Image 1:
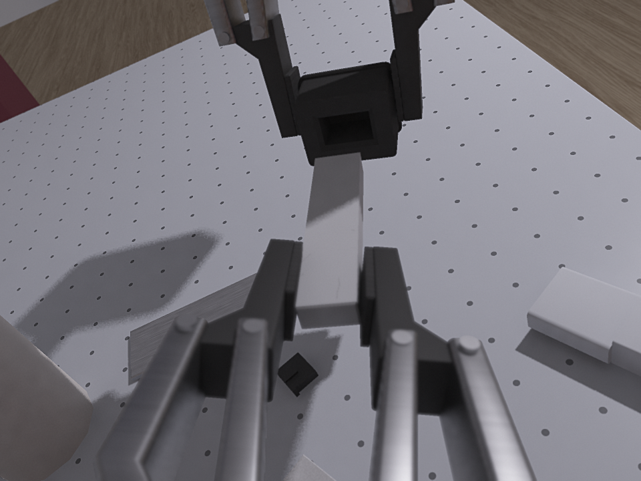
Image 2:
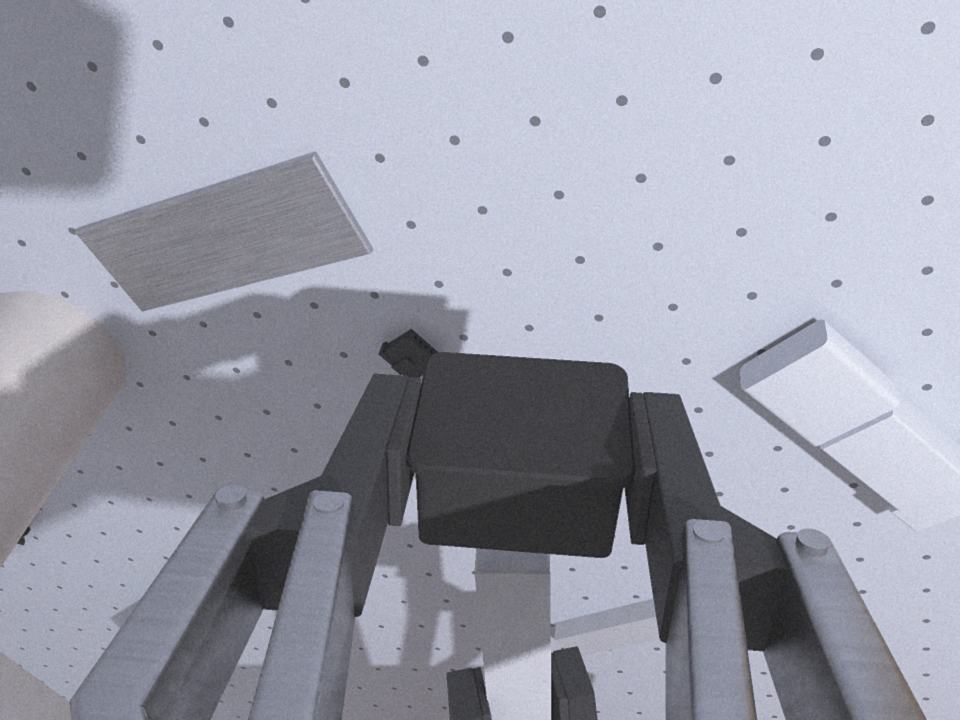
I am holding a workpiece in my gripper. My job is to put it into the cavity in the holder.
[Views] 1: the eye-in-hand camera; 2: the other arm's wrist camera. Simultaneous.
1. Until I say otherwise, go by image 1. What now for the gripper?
Tilt the workpiece's tail end 4° to the left, pivoting on its tip. Move the workpiece 1.7 mm toward the viewer. Then push it straight in.
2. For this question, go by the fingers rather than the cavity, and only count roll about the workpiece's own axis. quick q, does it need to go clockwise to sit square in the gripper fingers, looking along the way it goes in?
yes
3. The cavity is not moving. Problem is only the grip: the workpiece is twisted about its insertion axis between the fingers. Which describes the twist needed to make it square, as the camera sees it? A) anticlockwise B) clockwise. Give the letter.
B
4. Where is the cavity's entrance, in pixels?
(345, 130)
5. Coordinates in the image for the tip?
(339, 165)
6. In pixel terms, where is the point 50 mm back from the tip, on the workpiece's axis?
(333, 251)
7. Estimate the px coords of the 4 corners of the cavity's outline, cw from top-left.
(317, 120), (368, 113), (373, 141), (324, 147)
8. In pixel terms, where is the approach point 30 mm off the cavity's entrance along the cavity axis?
(337, 171)
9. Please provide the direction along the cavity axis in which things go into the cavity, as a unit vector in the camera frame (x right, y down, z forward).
[0.14, -0.65, 0.75]
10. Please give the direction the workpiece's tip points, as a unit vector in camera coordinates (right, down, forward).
[0.07, -0.65, 0.76]
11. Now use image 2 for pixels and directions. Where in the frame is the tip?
(512, 555)
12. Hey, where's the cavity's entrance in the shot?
(517, 494)
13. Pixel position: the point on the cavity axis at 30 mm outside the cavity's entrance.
(512, 580)
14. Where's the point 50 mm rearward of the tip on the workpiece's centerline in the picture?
(518, 672)
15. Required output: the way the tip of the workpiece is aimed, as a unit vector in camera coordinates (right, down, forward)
[-0.06, -0.78, -0.63]
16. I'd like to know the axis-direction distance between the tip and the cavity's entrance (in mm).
22.8 mm
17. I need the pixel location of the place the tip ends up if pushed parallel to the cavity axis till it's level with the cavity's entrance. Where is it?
(516, 487)
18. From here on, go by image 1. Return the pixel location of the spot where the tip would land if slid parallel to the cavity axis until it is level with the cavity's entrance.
(345, 134)
